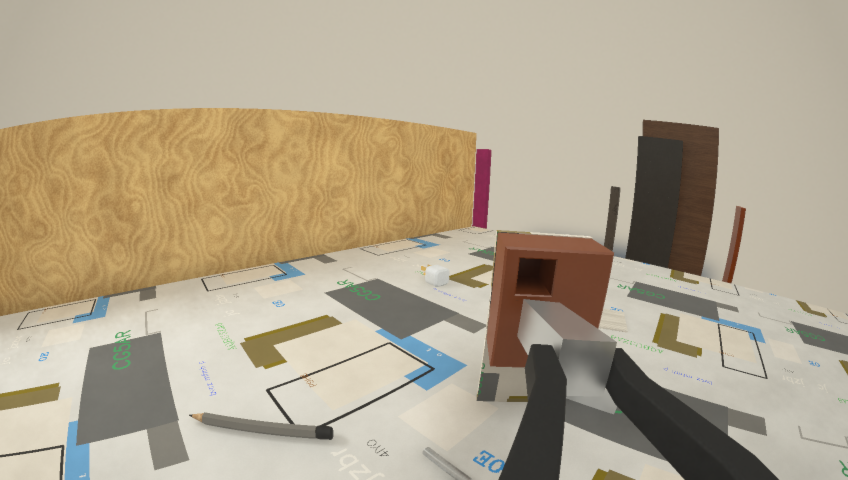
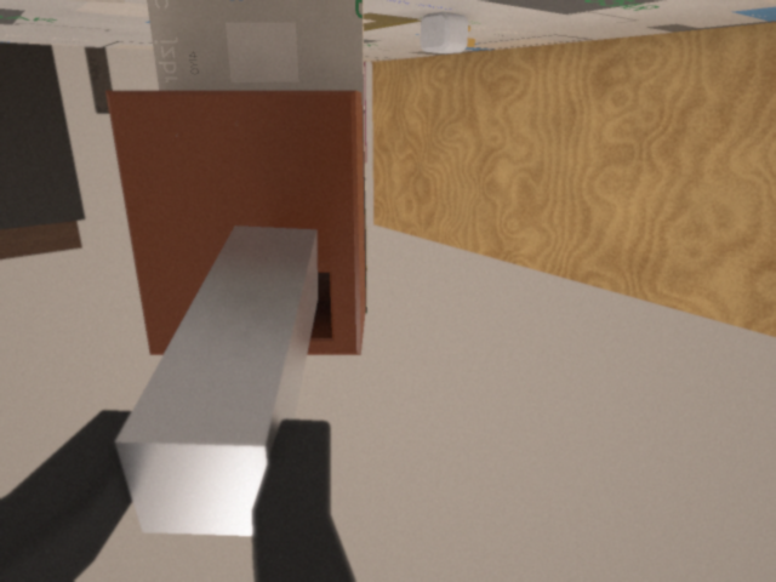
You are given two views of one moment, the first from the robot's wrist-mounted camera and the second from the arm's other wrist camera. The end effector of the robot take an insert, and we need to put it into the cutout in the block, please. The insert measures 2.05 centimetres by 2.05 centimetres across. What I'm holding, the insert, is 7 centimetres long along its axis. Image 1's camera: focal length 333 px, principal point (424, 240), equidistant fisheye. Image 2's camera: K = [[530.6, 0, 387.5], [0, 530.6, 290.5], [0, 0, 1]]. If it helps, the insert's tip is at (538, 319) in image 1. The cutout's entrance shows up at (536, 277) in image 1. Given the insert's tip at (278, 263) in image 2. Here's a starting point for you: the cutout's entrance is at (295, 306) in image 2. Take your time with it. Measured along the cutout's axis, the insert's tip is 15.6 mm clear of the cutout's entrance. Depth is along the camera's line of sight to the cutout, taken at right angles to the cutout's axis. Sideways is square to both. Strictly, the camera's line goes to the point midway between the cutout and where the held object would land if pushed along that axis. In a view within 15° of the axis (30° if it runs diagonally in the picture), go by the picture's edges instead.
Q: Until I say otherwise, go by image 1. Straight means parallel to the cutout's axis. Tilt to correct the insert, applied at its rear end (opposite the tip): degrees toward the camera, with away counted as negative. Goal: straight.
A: -11°
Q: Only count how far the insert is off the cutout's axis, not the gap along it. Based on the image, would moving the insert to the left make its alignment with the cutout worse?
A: Yes
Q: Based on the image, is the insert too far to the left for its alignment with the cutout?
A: Yes
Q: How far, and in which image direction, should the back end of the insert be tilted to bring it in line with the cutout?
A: 6° to the left
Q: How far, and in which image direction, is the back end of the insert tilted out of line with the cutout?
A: 6° to the right
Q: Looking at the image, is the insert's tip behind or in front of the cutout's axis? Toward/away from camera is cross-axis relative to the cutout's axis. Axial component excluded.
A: behind
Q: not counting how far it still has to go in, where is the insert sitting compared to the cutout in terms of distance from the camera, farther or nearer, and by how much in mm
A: farther, 15.6 mm
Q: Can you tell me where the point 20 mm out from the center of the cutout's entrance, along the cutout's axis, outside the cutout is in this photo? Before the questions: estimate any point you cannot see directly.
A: (544, 290)
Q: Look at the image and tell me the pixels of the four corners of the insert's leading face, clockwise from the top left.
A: (523, 299), (559, 302), (553, 339), (517, 336)
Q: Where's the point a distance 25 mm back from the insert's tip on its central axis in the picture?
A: (550, 332)
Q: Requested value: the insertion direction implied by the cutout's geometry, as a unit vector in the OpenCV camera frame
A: [0.11, -0.22, 0.97]
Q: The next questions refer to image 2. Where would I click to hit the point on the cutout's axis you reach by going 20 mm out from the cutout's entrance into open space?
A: (282, 334)
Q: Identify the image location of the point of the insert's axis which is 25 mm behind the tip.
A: (259, 317)
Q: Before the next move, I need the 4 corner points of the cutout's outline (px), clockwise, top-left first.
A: (256, 273), (329, 273), (332, 339), (262, 339)
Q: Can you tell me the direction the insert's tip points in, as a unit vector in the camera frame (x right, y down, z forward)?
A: [-0.01, -0.53, 0.85]
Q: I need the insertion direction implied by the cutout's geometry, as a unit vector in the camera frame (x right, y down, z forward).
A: [0.00, -0.33, 0.94]
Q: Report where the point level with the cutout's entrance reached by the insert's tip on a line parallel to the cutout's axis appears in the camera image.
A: (288, 248)
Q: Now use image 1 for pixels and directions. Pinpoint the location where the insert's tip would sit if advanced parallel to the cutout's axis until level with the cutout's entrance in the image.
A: (533, 307)
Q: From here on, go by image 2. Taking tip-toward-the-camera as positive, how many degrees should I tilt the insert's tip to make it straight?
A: -10 degrees
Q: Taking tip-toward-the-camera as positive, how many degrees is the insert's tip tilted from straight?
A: 10 degrees
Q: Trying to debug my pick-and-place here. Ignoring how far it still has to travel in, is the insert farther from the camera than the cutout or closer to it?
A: Closer
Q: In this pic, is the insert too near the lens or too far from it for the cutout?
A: Too near
